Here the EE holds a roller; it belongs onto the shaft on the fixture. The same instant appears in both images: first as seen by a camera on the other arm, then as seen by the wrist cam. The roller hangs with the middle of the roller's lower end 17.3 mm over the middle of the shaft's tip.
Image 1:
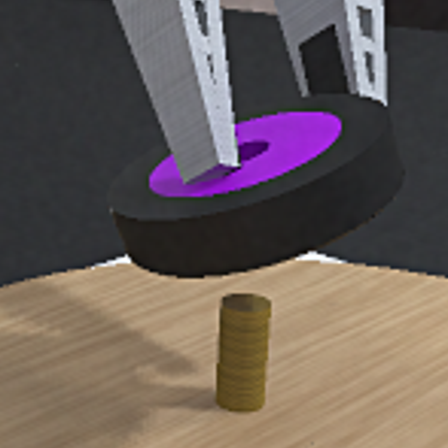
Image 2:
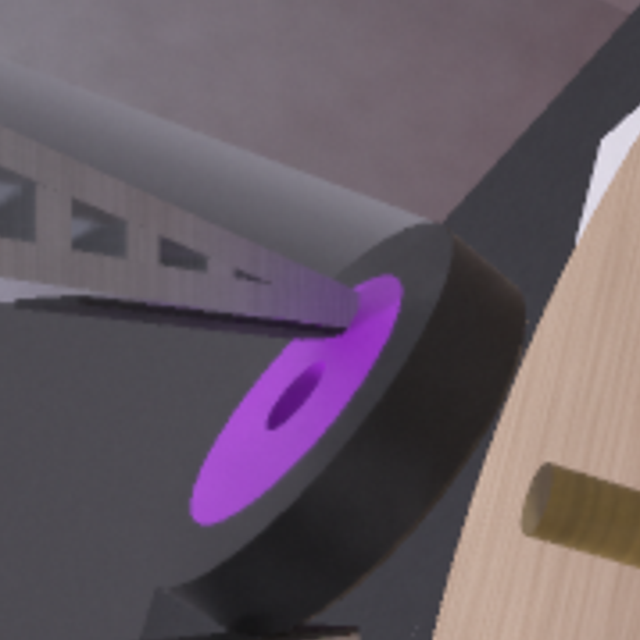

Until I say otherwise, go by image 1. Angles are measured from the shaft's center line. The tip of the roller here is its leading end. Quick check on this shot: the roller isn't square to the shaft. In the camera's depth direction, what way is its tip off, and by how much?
Away from the camera, 6°
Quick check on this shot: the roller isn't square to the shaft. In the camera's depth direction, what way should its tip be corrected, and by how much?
Toward the camera, 6°
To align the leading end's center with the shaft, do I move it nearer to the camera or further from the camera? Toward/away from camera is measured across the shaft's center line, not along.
Further
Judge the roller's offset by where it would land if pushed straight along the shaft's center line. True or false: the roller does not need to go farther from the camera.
False
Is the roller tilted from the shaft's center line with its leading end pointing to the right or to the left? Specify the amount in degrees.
20 deg right
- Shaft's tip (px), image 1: (245, 302)
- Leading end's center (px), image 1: (261, 210)
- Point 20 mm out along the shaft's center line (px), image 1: (252, 191)
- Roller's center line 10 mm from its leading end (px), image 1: (243, 155)
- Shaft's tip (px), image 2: (536, 498)
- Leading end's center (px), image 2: (377, 454)
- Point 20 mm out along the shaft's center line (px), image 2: (356, 444)
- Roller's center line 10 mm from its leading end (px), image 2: (299, 398)
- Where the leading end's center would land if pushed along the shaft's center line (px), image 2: (530, 500)
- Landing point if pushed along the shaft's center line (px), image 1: (255, 306)
